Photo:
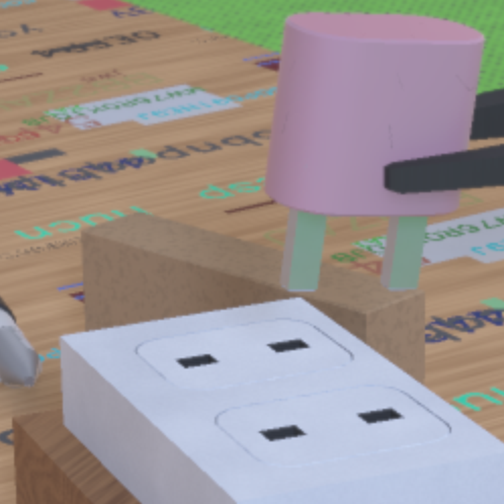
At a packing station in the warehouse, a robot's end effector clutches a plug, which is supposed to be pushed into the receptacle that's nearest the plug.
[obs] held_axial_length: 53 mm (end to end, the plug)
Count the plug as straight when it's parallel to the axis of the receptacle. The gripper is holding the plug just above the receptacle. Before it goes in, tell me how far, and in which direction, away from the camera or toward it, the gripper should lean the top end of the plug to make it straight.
3 degrees, toward the camera
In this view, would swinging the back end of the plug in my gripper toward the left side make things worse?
No
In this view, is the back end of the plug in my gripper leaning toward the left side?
No
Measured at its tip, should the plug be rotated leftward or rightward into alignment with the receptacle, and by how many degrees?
Rightward, 8°
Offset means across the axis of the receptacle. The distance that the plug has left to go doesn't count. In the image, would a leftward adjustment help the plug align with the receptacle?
Yes
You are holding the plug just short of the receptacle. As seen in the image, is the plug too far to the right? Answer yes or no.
Yes
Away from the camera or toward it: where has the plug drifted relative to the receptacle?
Toward it
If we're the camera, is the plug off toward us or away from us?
toward us
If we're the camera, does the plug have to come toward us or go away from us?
away from us
